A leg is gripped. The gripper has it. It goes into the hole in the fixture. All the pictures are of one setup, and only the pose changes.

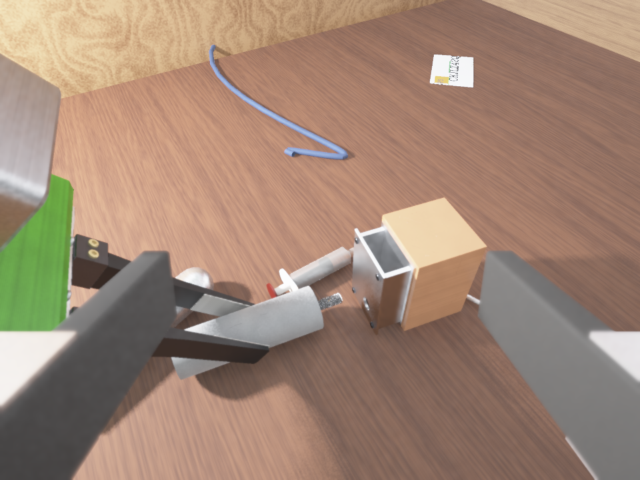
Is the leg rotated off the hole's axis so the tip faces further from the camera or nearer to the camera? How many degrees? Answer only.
Further, 2°
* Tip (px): [340, 297]
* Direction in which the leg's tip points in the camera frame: [0.92, -0.29, 0.26]
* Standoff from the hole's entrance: 15.6 mm

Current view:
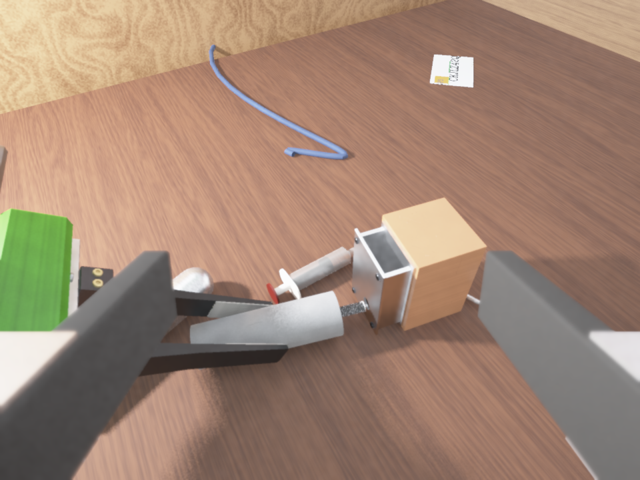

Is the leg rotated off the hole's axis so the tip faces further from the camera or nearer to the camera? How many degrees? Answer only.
Nearer, 3°
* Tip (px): [363, 306]
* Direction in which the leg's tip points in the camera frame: [0.97, -0.21, 0.15]
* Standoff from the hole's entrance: 2.7 mm

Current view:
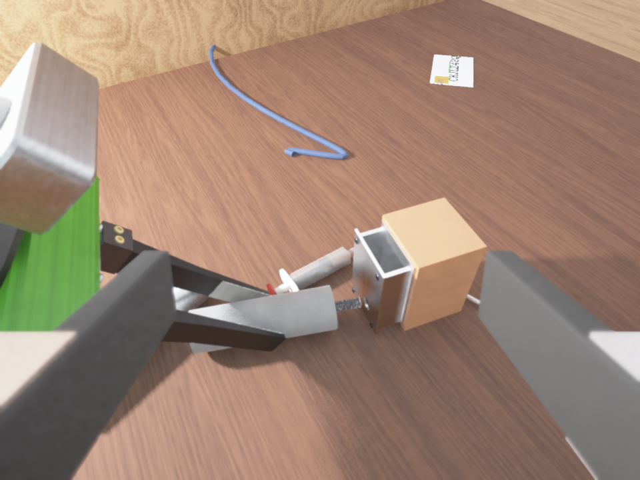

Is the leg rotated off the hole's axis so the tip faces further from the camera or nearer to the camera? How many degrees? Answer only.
Nearer, 5°
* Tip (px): [360, 302]
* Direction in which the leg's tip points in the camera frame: [0.98, -0.16, 0.11]
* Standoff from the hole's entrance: 3.9 mm

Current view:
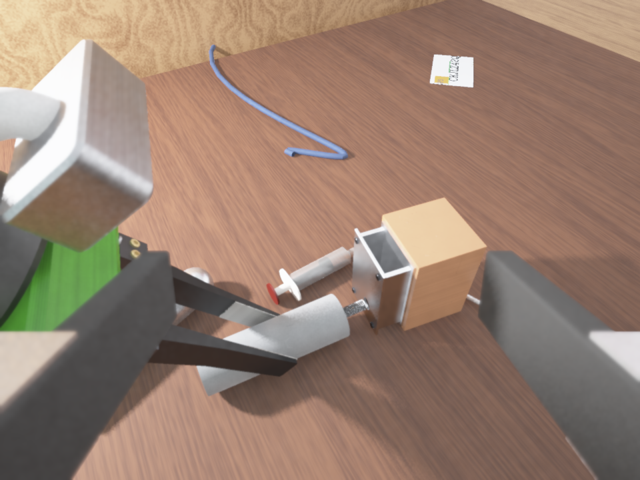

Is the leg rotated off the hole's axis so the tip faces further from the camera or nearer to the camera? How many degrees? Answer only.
Further, 3°
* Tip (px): [363, 304]
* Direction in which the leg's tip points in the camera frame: [0.90, -0.33, 0.28]
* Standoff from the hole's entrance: 2.1 mm

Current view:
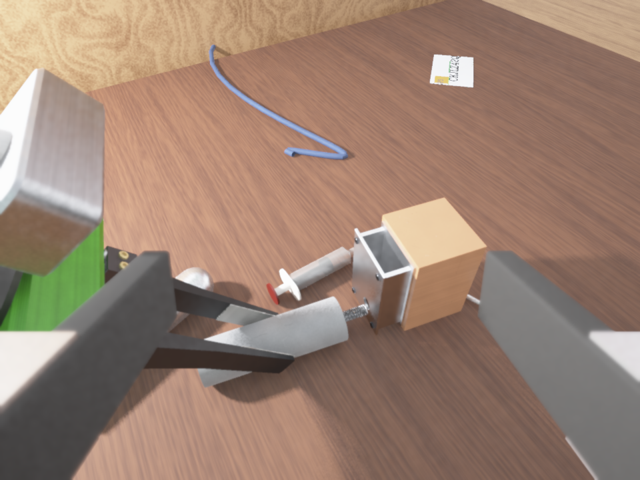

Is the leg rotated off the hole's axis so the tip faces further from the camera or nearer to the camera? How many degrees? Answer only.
0°
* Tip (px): [365, 309]
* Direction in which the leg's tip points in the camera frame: [0.94, -0.27, 0.21]
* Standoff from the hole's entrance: 2.0 mm

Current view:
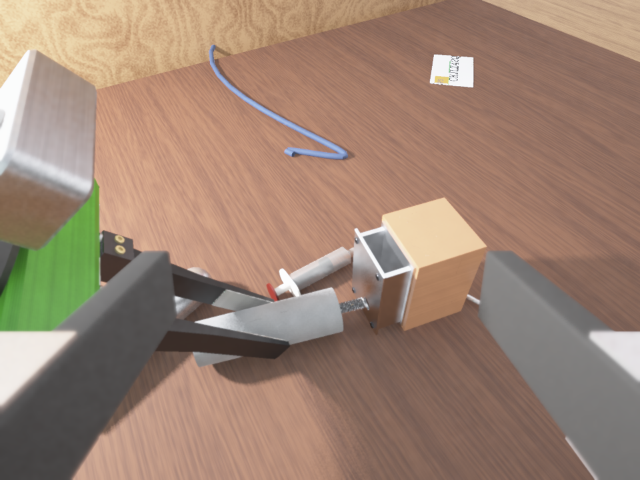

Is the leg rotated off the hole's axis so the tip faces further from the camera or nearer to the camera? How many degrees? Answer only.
Nearer, 3°
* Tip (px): [363, 302]
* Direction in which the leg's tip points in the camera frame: [0.96, -0.21, 0.16]
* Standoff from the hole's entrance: 2.3 mm
